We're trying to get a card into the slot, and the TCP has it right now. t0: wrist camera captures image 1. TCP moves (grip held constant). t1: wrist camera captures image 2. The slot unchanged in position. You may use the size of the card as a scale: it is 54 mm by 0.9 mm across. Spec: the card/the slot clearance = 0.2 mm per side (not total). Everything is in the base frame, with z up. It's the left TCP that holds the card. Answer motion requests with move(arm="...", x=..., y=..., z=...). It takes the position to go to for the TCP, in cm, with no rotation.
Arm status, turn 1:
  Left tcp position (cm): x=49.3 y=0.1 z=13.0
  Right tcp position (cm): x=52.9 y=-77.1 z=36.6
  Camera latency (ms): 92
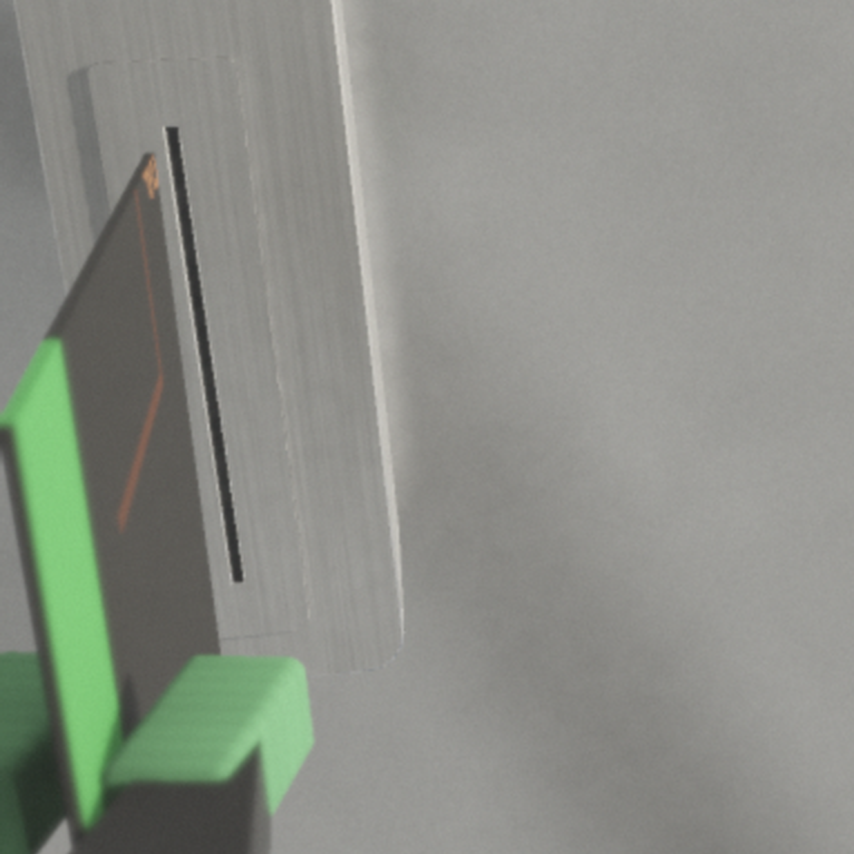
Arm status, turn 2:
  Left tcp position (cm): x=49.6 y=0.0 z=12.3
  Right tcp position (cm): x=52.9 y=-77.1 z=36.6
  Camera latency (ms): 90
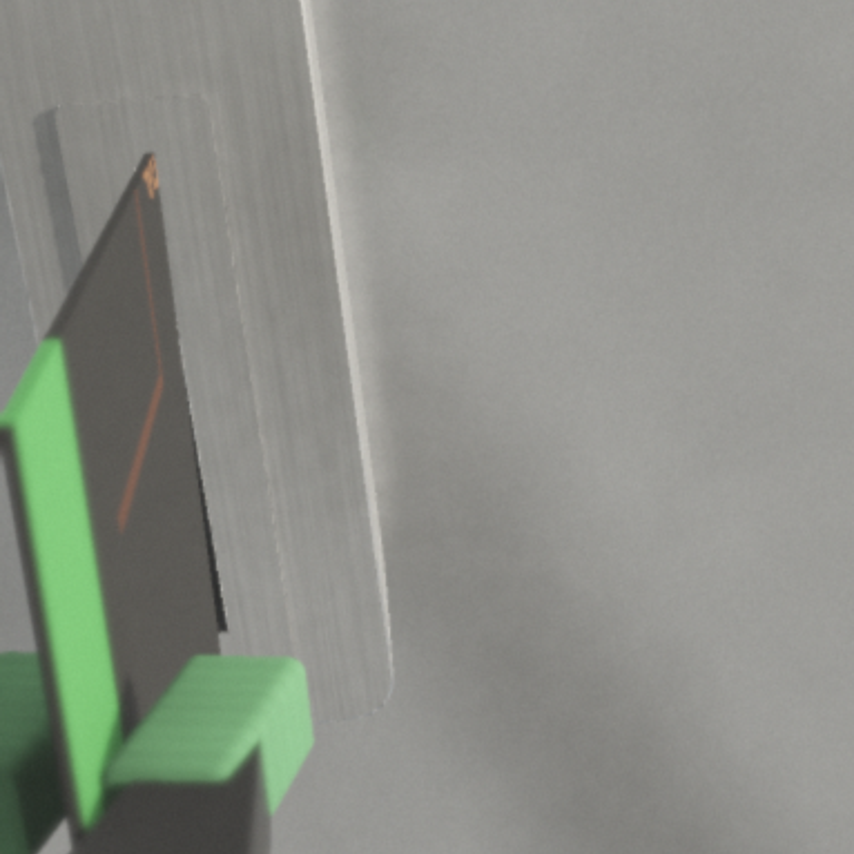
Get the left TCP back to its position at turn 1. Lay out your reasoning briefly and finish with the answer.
Now at x=49.6 y=0.0 z=12.3
Move by x=-0.3 y=0.1 z=0.7
x: 49.6 - 0.3 = 49.3
y: 0.0 + 0.1 = 0.1
z: 12.3 + 0.7 = 13.0
Answer: move(arm="left", x=49.3, y=0.1, z=13.0)

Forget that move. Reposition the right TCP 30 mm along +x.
move(arm="right", x=55.9, y=-77.1, z=36.6)

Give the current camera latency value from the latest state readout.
90 ms
